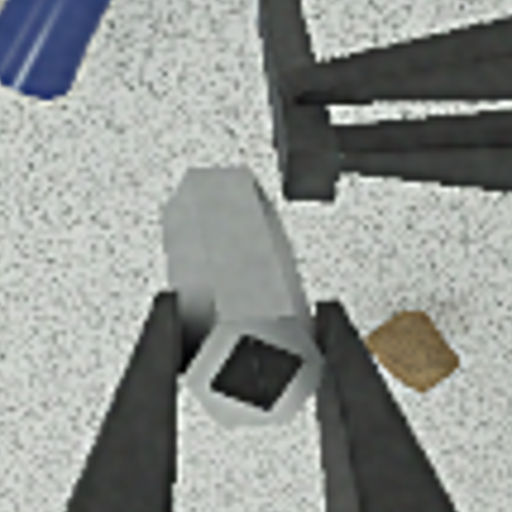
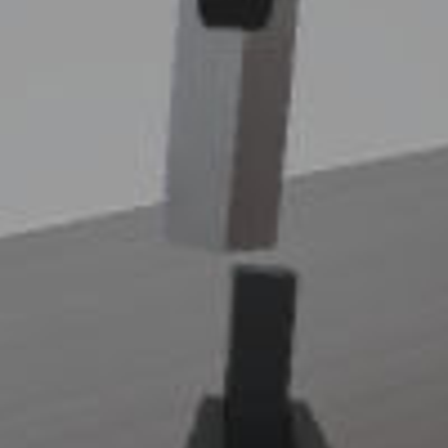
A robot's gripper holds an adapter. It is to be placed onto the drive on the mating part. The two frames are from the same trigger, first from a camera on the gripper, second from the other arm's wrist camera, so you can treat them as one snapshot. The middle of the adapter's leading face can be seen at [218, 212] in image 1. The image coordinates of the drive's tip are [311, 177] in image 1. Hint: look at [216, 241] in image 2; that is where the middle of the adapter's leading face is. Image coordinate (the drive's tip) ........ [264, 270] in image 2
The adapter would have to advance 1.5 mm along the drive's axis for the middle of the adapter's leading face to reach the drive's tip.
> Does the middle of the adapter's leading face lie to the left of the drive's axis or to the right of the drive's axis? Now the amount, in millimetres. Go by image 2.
5.2 mm left

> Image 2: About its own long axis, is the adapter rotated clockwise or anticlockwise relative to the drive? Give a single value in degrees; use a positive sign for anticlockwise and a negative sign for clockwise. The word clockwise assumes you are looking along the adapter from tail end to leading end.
-24.6

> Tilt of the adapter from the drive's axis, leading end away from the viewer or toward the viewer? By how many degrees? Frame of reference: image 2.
5.2° away

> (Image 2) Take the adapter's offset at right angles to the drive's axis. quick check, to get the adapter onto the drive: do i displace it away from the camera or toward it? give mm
toward the camera, 10.1 mm

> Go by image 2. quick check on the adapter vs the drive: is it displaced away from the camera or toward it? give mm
away from the camera, 10.1 mm
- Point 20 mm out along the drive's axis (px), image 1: [328, 265]
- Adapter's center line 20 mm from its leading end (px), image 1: [239, 302]
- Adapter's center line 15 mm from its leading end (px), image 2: [228, 105]
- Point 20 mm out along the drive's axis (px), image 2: [276, 71]
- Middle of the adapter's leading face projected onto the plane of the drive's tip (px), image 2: [215, 255]
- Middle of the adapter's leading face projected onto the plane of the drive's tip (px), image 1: [218, 206]

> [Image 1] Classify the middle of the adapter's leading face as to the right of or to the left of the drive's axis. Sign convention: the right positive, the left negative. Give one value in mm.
-11.1
